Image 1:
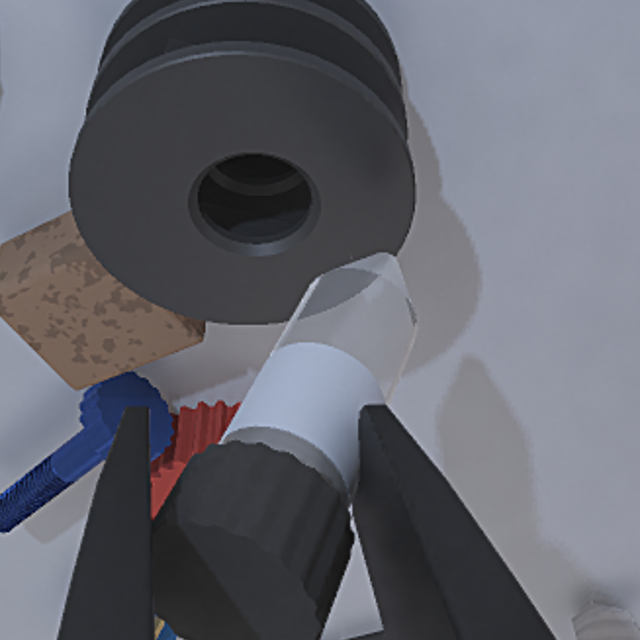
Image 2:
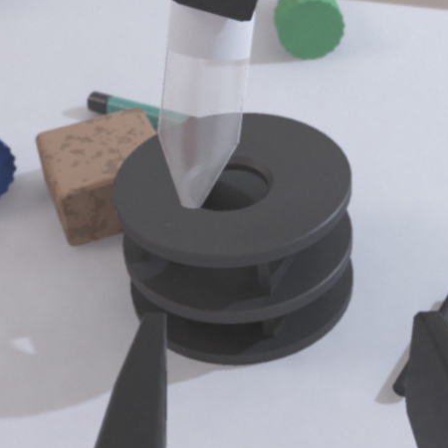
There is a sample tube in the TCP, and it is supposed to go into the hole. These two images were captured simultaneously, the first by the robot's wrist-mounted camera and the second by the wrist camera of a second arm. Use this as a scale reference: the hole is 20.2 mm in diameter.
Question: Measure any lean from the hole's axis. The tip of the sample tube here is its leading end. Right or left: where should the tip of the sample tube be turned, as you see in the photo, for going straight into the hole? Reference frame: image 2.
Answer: right

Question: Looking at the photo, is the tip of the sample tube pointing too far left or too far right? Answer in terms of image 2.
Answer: It's pointing too far left.

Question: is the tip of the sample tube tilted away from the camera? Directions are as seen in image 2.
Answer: no

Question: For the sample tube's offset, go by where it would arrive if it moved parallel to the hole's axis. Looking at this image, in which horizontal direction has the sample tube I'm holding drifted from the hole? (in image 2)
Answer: To the left.

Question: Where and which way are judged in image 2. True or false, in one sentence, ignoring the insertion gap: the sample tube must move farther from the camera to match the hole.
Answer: True, it must move farther from the camera.
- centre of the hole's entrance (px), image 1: (254, 206)
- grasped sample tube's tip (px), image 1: (385, 264)
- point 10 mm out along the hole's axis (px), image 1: (251, 243)
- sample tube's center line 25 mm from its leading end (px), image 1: (343, 350)
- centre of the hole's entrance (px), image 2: (227, 182)
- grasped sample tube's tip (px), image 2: (191, 204)
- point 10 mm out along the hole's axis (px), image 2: (224, 149)
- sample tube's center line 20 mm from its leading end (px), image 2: (200, 120)
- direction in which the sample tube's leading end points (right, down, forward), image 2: [-0.11, 0.95, 0.30]
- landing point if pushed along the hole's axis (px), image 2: (195, 239)
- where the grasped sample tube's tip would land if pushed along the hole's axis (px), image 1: (381, 225)
